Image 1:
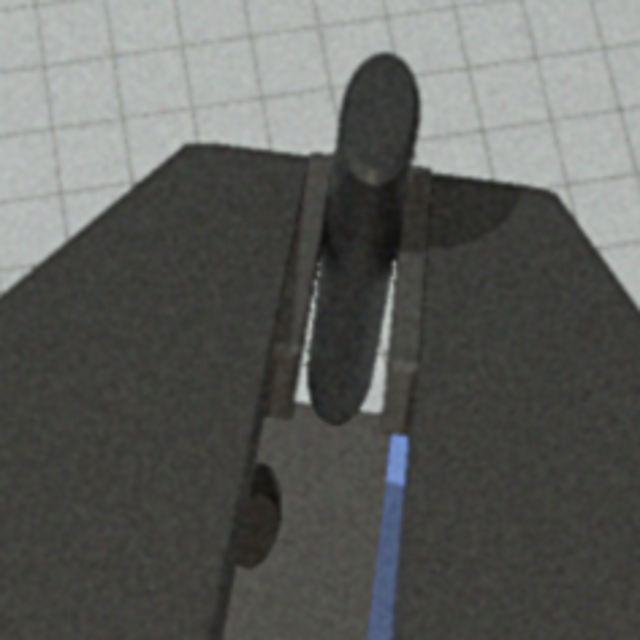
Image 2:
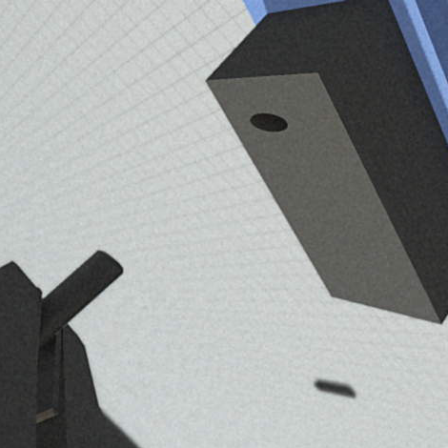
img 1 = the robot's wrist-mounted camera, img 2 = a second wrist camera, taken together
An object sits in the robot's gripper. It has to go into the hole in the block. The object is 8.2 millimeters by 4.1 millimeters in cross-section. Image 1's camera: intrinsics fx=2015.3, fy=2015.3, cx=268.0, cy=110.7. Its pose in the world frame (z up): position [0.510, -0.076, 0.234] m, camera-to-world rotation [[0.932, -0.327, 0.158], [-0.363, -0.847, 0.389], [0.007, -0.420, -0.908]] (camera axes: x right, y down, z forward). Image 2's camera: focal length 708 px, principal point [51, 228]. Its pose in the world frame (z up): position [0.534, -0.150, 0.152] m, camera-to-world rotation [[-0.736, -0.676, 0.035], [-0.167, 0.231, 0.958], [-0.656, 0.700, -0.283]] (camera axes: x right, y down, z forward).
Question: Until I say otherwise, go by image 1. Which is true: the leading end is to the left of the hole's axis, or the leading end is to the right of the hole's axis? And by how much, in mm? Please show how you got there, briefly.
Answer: Leading end at [340, 368], hole at [253, 515]
Gap along the axis ≈ 38.9 mm
Pushed straight in, it lands at [320, 520]
Its miss has a component of 67.0 px to the right
Scale that way ≈ 12.88 px/mm
Offset = 67.0 / 12.88 = 5.2 mm
Answer: right, 5.2 mm
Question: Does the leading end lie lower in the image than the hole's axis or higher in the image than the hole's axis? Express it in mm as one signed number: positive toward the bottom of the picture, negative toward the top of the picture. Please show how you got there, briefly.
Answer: Leading end at [340, 368], hole at [253, 515]
Gap along the axis ≈ 38.9 mm
Pushed straight in, it lands at [320, 520]
Its miss has a component of 5.7 px toward the bottom of the picture
Scale that way ≈ 12.78 px/mm
Offset = 5.7 / 12.78 = 0.4 mm
Answer: +0.4
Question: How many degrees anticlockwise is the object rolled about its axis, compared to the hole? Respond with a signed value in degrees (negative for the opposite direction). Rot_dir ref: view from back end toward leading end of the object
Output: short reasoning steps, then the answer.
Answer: Across its leading end, its midline runs from [314, 365] to [366, 372]
Matched to the hole, that would run from [314, 365] to [366, 372]
So it's rolled about 0°
Answer: 0
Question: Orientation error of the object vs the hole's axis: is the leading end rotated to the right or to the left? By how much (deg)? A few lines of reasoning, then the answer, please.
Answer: Leading end at [340, 368]
20 mm back along its center line: [369, 184]
If it were straight, that would be at [355, 249]
The difference has a component of 15.5 px to the right
At about 19.37 px/mm, that's 15.5 / 19.37 = 0.8 mm
Its back end leans asin(0.8 / 20) = 2° that way, so its leading end points to the left
Answer: left, 2 degrees
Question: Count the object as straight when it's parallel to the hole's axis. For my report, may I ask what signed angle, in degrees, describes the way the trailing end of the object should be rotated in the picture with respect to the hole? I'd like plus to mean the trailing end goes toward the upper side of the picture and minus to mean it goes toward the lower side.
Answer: -11°
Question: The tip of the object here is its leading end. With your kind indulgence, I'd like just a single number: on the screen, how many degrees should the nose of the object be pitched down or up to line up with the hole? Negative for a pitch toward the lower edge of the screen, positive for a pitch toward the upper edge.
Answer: +11°
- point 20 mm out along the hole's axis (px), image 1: [253, 445]
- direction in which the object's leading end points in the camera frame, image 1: [-0.05, 0.58, 0.81]
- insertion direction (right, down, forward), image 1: [-0.01, 0.42, 0.91]
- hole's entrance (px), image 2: [268, 122]
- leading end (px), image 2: [112, 259]
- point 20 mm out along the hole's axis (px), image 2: [200, 201]
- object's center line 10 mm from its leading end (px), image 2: [65, 301]
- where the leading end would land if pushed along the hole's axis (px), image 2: [254, 99]
